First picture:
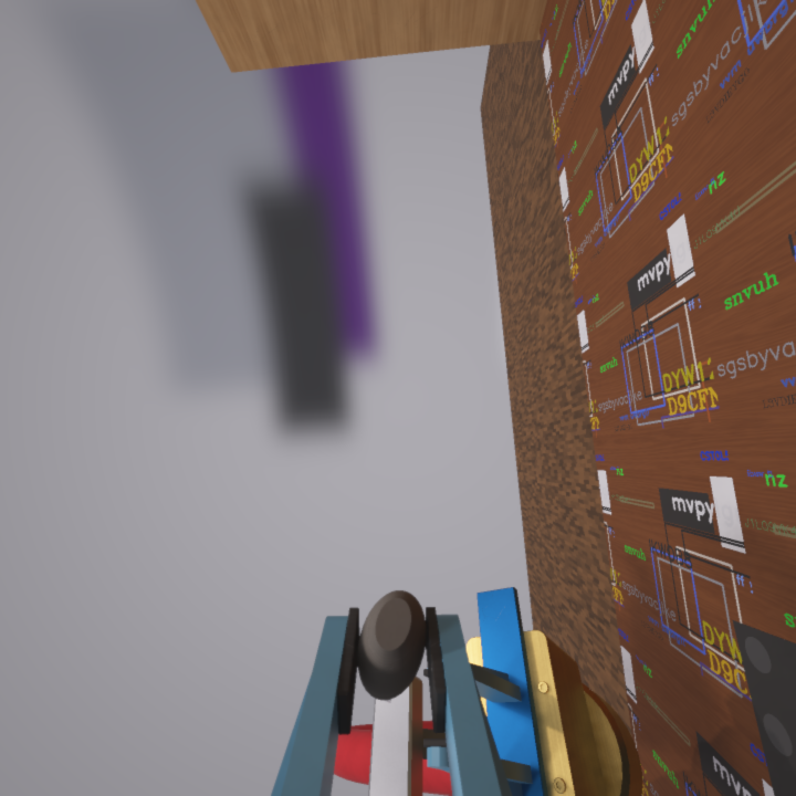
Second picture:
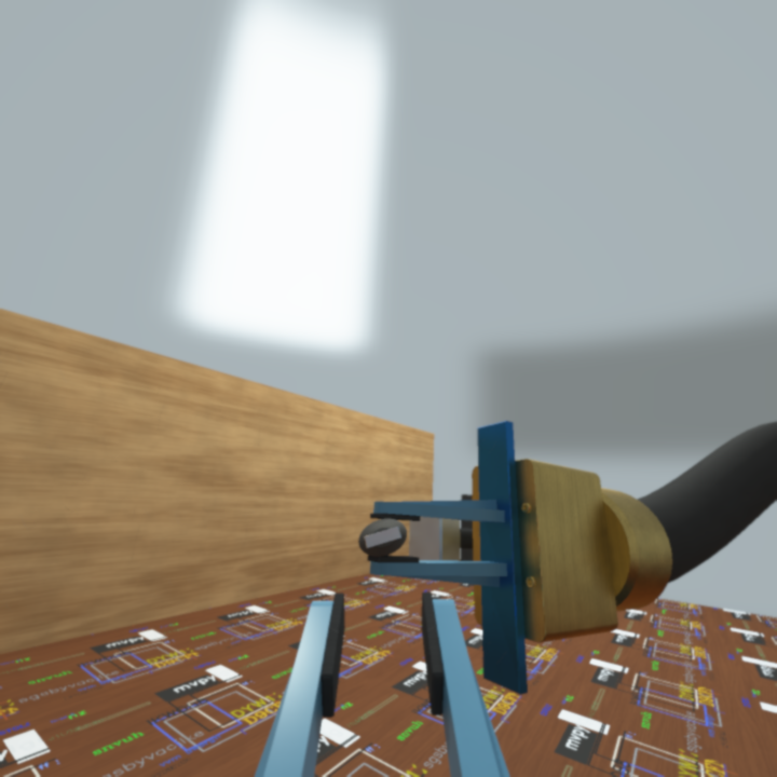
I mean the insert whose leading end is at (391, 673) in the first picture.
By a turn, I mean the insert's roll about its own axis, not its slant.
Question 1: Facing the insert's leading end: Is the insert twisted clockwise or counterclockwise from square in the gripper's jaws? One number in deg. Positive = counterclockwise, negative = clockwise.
19

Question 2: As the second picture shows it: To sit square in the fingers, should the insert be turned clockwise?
yes

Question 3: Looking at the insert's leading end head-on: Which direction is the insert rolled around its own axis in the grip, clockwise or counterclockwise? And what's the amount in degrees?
19 degrees counterclockwise

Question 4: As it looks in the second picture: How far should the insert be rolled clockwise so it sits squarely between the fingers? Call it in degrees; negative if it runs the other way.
19
